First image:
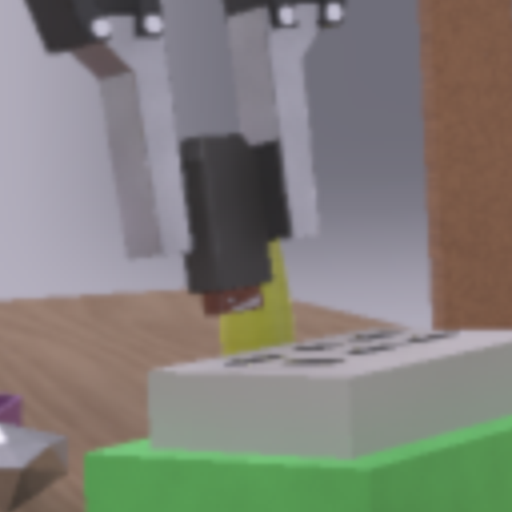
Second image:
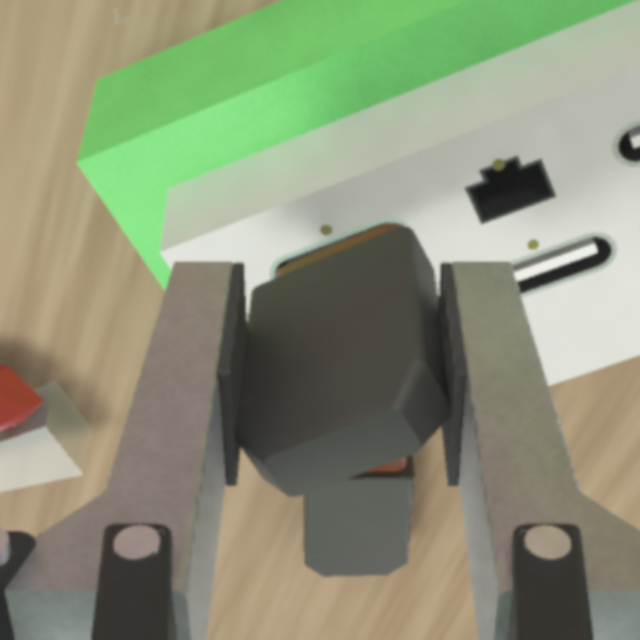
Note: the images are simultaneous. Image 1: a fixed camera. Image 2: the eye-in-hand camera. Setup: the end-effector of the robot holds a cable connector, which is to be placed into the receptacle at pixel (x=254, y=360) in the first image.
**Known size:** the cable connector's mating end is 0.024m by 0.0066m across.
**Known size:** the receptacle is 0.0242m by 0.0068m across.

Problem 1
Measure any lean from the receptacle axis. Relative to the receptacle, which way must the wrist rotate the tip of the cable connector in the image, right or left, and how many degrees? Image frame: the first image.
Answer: Left, 5.1 degrees

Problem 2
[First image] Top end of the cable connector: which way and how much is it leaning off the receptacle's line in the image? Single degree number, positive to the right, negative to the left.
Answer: -5.1°

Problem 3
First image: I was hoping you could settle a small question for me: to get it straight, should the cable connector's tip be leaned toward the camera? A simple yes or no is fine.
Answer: No

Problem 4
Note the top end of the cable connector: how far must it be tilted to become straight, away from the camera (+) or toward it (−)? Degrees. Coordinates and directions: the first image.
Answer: -3.1°

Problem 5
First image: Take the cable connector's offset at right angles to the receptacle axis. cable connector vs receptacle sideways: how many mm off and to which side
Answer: 4.6 mm, left

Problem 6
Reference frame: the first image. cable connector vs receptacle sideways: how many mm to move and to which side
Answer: 4.6 mm, right

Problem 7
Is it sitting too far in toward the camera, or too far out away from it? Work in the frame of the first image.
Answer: Too far out away from it
